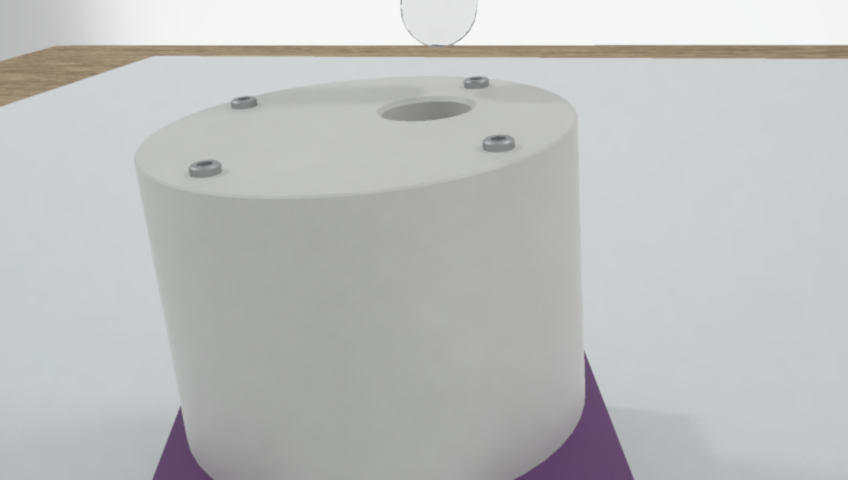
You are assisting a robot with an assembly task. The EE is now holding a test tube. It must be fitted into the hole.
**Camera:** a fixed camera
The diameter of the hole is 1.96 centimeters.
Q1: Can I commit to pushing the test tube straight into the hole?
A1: Not yet. Tilt the test tube's tail end 7 deg left, pivoting on its leading end. Move the test tube 0.34 cm left and 1.41 cm closer to the camera. Then push it straight in.
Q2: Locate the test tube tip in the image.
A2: (436, 46)
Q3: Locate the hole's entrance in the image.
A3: (426, 108)
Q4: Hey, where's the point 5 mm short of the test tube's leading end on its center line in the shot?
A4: (437, 23)
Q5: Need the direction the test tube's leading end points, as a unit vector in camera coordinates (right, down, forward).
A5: [-0.05, 0.92, 0.38]
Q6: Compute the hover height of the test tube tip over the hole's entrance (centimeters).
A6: 1.04 cm
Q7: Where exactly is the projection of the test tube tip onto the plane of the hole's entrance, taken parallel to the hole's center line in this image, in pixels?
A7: (440, 92)
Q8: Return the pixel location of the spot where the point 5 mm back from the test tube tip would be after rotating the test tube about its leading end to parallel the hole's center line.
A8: (435, 23)
